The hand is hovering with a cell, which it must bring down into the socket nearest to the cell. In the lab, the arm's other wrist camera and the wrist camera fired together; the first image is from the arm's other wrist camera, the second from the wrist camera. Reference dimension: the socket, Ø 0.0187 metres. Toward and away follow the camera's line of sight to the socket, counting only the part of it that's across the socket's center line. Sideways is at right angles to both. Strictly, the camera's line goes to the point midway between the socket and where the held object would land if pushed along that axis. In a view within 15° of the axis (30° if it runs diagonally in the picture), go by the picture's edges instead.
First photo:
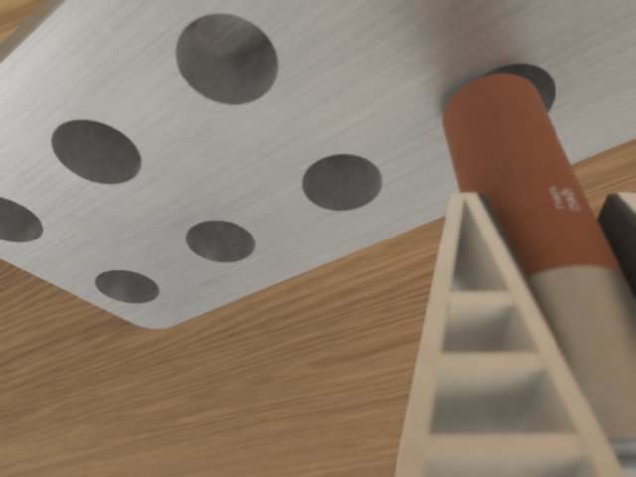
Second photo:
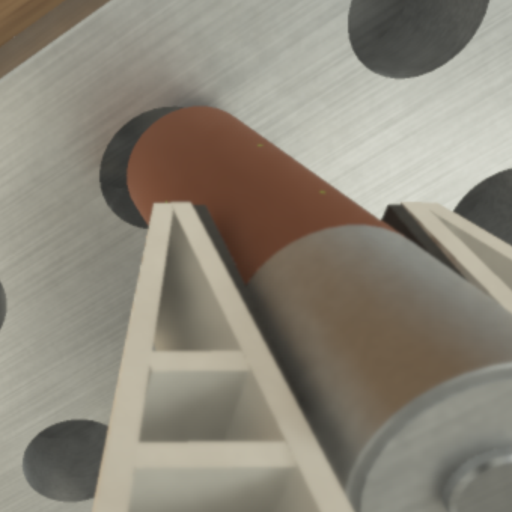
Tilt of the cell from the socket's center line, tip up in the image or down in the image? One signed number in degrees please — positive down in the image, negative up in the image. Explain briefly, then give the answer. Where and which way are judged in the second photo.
Tip at (190, 168)
50 mm back along its center line: (370, 357)
If it were straight, that would be at (376, 359)
The difference has a component of 1.4 px up in the image
At about 10.64 px/mm, that's 1.4 / 10.64 = 0.1 mm
Its back end leans asin(0.1 / 50) = 0° that way
Final answer: 0
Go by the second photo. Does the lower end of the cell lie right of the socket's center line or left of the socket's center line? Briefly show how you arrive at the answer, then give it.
Tip at (190, 168), socket at (163, 170)
Gap along the axis ≈ 1.4 mm
Pushed straight in, it lands at (187, 165)
Its miss has a component of 23.0 px right
Scale that way ≈ 6.84 px/mm
Offset = 23.0 / 6.84 = 3.4 mm
Final answer: right
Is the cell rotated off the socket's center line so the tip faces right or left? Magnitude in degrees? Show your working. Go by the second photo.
Tip at (190, 168)
50 mm back along its center line: (370, 357)
If it were straight, that would be at (376, 359)
The difference has a component of 6.1 px left
At about 11.91 px/mm, that's 6.1 / 11.91 = 0.5 mm
Its back end leans asin(0.5 / 50) = 1° that way, so its tip points right
Final answer: right, 1°
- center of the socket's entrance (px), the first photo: (505, 105)
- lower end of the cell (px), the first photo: (489, 112)
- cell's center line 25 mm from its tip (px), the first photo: (522, 207)
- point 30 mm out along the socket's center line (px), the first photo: (549, 220)
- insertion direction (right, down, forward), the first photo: [0.00, -0.79, 0.62]
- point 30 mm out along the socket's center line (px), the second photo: (239, 257)
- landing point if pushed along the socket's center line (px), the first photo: (487, 108)
